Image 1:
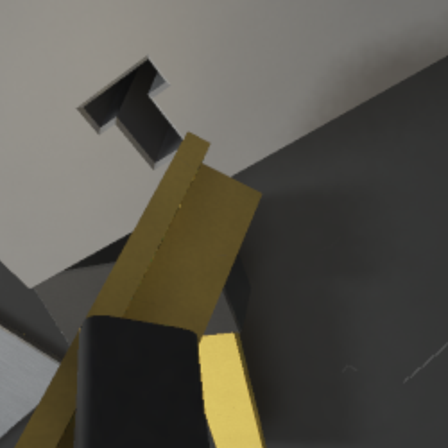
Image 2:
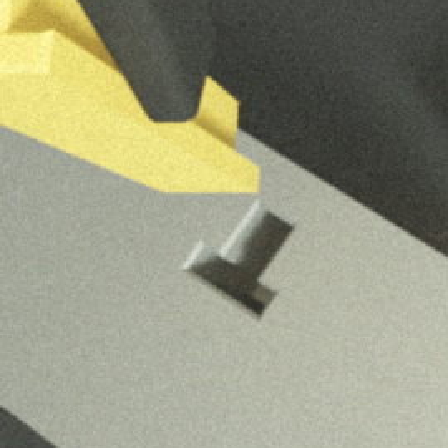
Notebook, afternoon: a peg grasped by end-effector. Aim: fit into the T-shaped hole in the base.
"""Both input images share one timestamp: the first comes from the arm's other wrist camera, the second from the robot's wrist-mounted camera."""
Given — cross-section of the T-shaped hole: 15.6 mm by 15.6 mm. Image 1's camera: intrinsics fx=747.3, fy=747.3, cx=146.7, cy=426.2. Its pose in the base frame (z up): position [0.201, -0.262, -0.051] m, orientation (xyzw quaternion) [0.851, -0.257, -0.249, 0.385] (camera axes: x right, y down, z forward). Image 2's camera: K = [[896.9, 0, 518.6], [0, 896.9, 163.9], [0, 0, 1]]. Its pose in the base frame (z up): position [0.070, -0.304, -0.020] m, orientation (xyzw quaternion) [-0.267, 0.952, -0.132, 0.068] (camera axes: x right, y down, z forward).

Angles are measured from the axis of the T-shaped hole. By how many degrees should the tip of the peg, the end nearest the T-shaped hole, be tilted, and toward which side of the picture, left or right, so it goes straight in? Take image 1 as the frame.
6° to the left

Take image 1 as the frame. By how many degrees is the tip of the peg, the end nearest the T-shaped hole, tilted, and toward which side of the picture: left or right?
6° to the right

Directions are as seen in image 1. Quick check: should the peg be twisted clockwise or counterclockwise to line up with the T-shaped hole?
clockwise

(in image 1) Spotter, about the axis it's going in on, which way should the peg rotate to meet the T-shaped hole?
Clockwise

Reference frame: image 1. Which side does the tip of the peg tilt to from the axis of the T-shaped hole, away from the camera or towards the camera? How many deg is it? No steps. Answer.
Towards, 4°

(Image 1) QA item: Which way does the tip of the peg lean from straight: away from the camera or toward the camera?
The tip leans 4° toward the camera.
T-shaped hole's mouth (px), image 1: x=142, y=122
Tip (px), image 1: x=214, y=185
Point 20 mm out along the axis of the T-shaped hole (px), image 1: x=113, y=190
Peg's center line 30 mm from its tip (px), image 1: x=154, y=311
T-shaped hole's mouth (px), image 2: x=248, y=252
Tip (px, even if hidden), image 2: x=215, y=147
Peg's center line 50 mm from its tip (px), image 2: x=64, y=51
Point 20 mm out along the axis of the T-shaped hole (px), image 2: x=202, y=226
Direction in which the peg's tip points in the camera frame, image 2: [-0.01, 0.19, 0.98]
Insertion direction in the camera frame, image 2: [0.06, 0.29, 0.96]
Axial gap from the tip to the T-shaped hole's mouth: 12.1 mm
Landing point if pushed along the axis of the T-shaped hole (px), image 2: x=241, y=168
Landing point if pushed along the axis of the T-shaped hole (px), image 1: x=226, y=144
